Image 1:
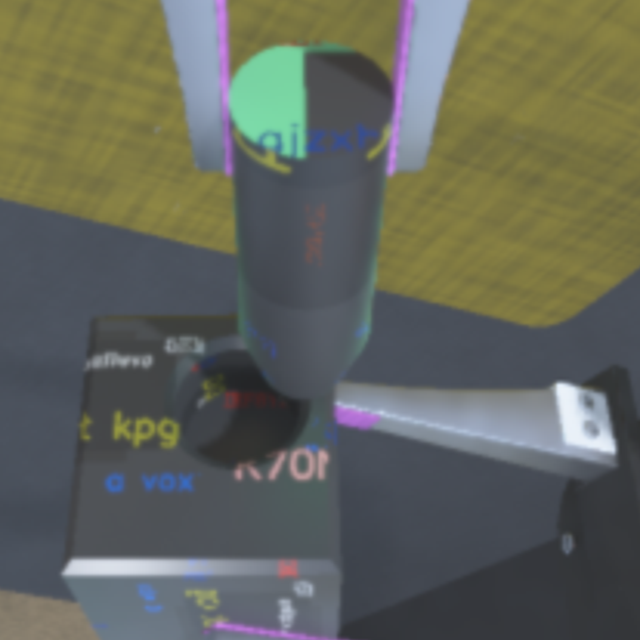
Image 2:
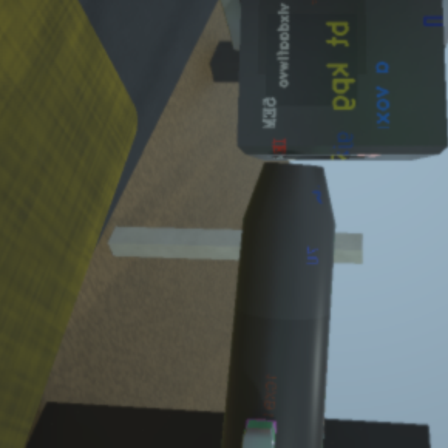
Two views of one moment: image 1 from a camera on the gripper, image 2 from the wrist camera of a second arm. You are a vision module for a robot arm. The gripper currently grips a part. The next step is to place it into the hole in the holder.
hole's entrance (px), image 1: x=237, y=399
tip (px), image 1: x=303, y=364
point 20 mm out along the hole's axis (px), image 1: x=230, y=349
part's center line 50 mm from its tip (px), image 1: x=308, y=195
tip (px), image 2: x=293, y=164
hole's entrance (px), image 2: x=318, y=157
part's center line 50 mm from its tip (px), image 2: x=277, y=372
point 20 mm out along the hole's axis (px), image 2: x=318, y=229
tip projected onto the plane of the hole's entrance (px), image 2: x=293, y=155
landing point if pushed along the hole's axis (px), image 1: x=303, y=370

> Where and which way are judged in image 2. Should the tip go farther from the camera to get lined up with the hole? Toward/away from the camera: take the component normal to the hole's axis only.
yes

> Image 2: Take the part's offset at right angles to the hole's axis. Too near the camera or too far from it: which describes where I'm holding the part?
Too near the camera.

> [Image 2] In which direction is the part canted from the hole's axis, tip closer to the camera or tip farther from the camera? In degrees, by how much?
farther, 1 degree

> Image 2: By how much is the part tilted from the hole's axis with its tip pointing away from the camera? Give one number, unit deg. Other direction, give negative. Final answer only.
1

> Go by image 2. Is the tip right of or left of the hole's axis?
left

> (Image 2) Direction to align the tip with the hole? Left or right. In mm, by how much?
right, 6.7 mm

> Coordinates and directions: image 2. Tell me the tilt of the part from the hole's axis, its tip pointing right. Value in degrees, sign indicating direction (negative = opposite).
4

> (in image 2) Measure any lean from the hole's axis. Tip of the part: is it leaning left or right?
Right.
